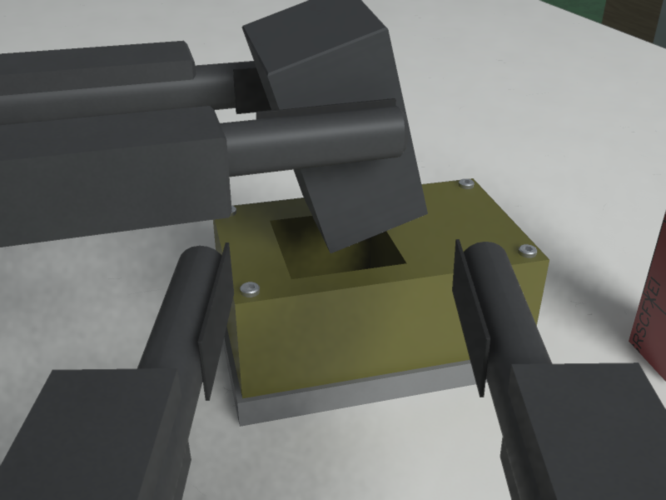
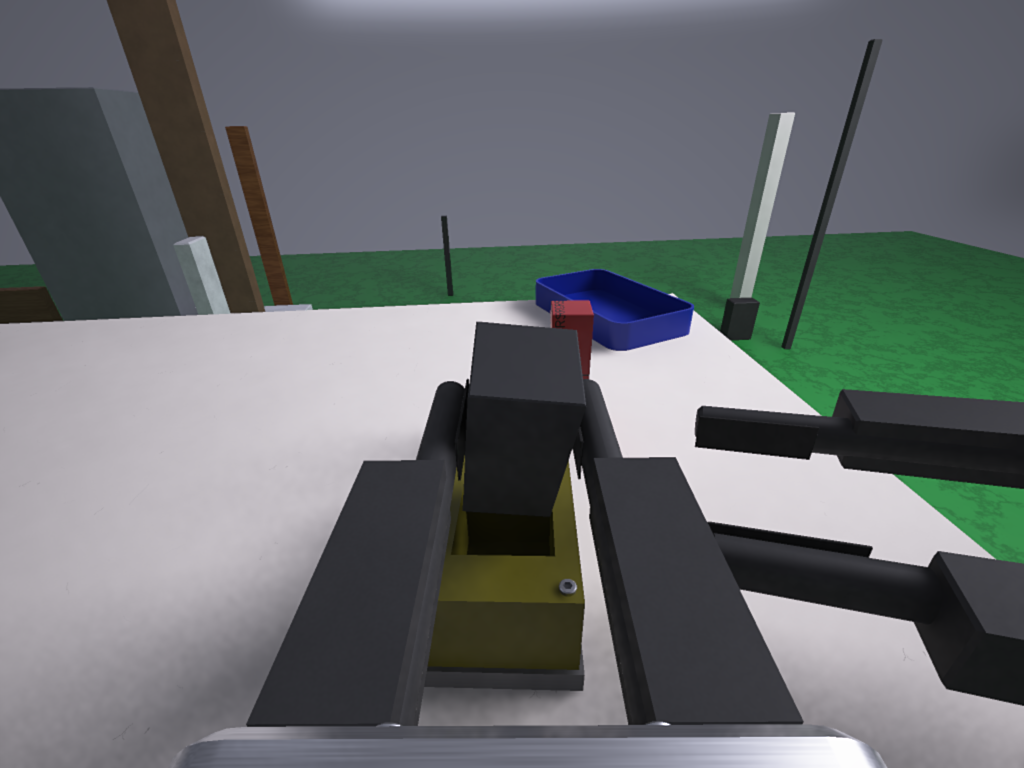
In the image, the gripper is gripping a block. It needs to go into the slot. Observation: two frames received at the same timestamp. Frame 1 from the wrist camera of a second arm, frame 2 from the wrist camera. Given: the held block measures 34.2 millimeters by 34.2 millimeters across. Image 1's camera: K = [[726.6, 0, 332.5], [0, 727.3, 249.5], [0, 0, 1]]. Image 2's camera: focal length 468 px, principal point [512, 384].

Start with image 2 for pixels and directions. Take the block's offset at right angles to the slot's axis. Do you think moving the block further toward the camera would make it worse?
No
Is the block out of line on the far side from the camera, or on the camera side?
On the far side from the camera, 9.3 mm.
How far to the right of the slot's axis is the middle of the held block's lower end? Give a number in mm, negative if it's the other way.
+1.5
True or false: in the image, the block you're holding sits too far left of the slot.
False
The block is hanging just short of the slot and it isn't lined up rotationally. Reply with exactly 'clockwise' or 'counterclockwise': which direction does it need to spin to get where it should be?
clockwise
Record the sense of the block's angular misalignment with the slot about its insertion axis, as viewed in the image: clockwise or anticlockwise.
anticlockwise
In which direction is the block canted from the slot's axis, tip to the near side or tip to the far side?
Far side
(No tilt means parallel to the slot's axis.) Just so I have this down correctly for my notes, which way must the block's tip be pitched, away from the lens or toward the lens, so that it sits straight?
Toward
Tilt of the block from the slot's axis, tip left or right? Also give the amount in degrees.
6.1° left
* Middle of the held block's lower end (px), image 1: [362, 205]
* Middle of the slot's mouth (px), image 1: [335, 241]
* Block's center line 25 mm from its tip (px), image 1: [345, 146]
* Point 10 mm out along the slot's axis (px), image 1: [335, 216]
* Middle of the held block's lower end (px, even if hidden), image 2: [507, 476]
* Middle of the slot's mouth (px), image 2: [505, 517]
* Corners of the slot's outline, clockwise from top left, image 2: [463, 484], [551, 485], [555, 556], [450, 554]
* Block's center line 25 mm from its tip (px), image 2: [513, 440]
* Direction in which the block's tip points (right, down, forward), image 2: [-0.10, 0.69, 0.72]
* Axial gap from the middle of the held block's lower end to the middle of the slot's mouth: 13.4 mm
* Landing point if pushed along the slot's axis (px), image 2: [508, 501]
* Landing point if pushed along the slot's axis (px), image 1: [361, 239]
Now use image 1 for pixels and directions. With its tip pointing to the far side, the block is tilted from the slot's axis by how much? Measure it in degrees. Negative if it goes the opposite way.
+12.1
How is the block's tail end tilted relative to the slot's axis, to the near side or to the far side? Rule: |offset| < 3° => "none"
Near side
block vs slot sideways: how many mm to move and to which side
9.2 mm, left
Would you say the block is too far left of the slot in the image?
No
